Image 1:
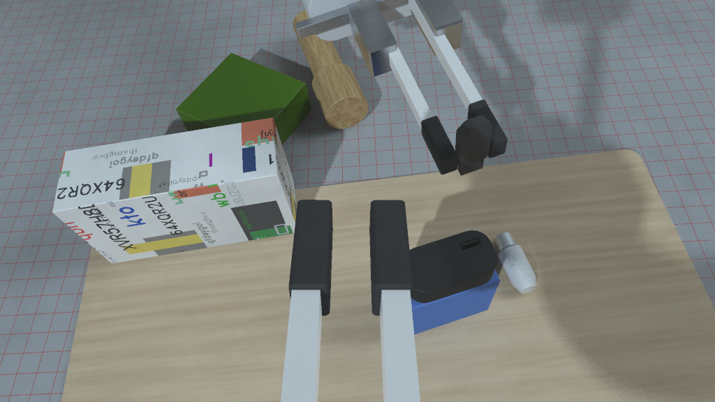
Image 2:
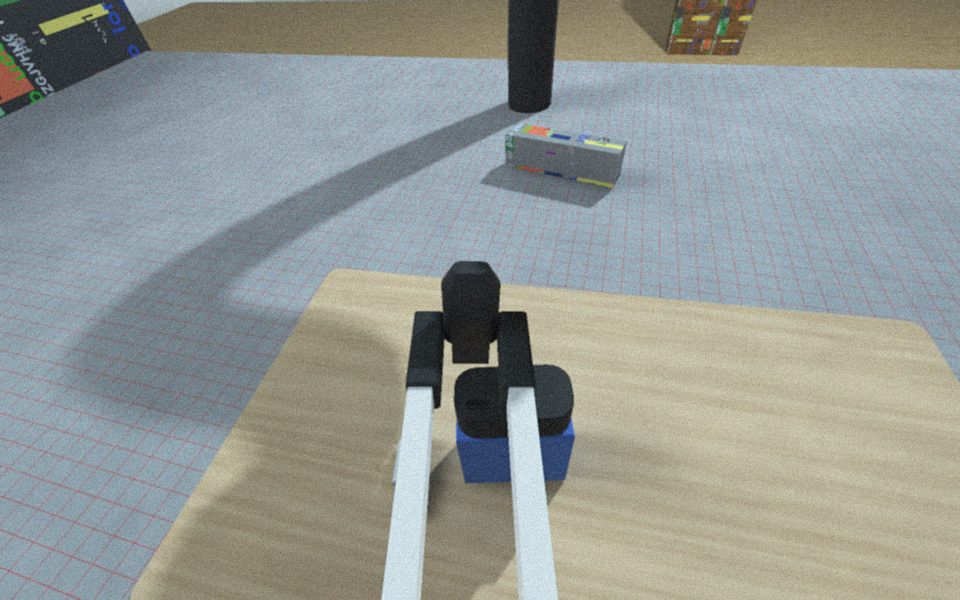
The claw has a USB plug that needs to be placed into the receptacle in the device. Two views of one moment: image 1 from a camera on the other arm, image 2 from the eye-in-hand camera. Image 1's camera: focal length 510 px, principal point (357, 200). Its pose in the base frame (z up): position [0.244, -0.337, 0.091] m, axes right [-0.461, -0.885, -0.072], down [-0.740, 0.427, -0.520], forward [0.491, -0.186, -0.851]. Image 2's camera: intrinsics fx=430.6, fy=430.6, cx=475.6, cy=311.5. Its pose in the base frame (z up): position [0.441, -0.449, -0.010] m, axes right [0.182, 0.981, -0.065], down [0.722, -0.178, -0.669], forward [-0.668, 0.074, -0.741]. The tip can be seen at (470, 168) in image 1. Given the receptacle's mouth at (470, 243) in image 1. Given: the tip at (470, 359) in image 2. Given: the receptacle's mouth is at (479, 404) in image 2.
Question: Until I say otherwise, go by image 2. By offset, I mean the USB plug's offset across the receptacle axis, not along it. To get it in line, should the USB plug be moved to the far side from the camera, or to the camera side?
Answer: To the far side from the camera, 15.4 mm.
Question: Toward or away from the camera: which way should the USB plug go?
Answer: Away from the camera
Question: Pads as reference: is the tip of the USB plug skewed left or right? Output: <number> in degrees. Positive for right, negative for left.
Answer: 0
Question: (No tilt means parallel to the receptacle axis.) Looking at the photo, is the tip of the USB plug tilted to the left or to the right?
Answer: To the left.
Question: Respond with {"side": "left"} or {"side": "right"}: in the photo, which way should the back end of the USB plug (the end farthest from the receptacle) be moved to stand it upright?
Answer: {"side": "left"}
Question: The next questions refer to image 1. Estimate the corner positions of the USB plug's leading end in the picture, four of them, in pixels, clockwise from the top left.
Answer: (457, 169), (479, 161), (482, 168), (460, 176)
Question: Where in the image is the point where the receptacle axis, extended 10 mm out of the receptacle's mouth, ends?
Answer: (472, 235)
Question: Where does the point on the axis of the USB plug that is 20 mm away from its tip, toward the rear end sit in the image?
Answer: (472, 146)
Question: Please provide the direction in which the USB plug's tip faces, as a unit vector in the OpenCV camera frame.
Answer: [0.13, 0.47, 0.87]
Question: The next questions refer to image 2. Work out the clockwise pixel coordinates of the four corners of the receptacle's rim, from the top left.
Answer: (465, 399), (492, 398), (493, 408), (465, 409)
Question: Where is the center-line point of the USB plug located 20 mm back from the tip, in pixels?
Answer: (470, 317)
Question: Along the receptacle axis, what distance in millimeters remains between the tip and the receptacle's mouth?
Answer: 55.9 mm
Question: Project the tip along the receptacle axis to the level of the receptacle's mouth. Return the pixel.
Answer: (480, 436)
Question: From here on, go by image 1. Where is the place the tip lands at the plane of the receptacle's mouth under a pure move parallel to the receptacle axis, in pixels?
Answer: (459, 221)
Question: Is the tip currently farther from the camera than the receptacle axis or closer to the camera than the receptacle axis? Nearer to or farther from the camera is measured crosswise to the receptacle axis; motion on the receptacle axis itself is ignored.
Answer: farther
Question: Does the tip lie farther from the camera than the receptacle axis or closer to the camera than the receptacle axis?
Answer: farther
